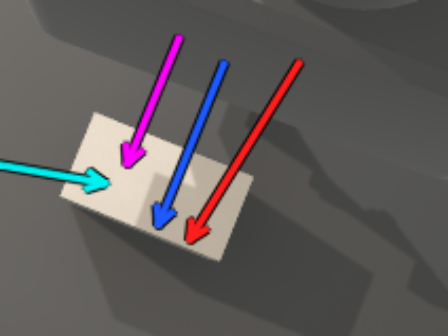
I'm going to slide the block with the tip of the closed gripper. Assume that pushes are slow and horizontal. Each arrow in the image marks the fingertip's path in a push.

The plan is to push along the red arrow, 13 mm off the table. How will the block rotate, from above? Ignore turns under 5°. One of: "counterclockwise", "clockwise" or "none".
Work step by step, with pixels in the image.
The push goes from [299, 62] to [189, 239].
In the image, it goes mostly down.
The center of mass is at [155, 190].
The push's line passes right of the center of mass.
Pushing down, right of the center of mass, turns it clockwise.
Answer: clockwise
